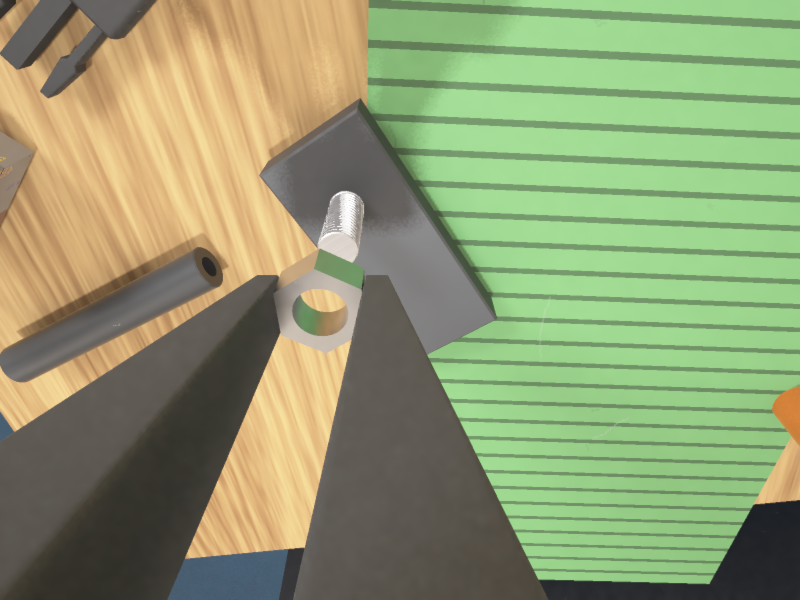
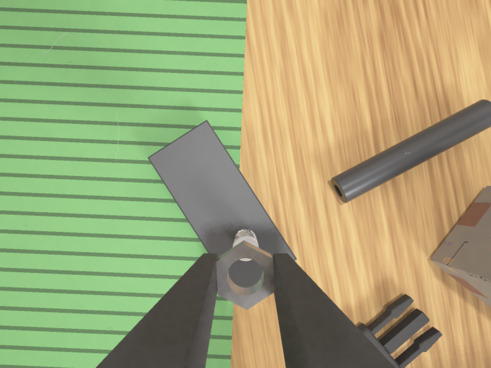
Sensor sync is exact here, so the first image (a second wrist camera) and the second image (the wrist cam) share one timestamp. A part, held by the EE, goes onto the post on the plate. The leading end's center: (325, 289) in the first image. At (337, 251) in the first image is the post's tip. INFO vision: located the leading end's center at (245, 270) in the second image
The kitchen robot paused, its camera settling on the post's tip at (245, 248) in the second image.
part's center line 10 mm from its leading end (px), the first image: (320, 312)
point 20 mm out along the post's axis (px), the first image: (330, 286)
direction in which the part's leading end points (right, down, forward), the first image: [0.00, -0.52, 0.85]
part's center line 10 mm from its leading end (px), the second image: (245, 276)
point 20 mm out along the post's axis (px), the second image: (245, 255)
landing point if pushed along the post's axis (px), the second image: (245, 257)
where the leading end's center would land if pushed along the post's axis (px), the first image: (337, 238)

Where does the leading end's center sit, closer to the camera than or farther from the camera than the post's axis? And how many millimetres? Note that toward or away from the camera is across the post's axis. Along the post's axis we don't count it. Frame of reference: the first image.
closer, 4 mm

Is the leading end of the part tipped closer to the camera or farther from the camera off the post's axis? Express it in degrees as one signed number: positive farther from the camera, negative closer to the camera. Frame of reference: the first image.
0

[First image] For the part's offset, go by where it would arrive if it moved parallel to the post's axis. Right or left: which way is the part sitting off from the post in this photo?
left
